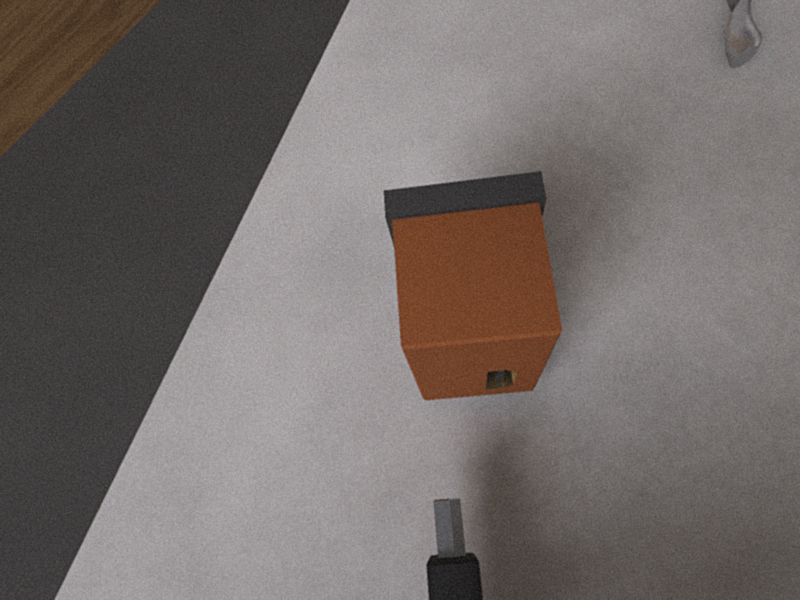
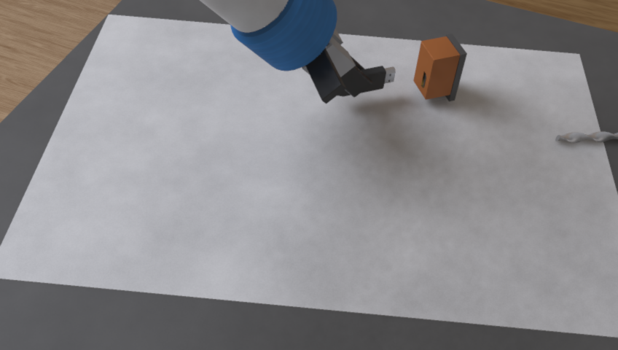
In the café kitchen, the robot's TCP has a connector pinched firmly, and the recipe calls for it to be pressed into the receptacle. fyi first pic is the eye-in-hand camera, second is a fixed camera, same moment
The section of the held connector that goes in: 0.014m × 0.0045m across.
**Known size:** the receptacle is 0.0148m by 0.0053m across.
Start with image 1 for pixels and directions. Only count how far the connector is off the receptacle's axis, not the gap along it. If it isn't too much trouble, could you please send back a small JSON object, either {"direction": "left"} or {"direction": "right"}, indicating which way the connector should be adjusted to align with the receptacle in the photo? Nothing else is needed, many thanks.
{"direction": "right"}
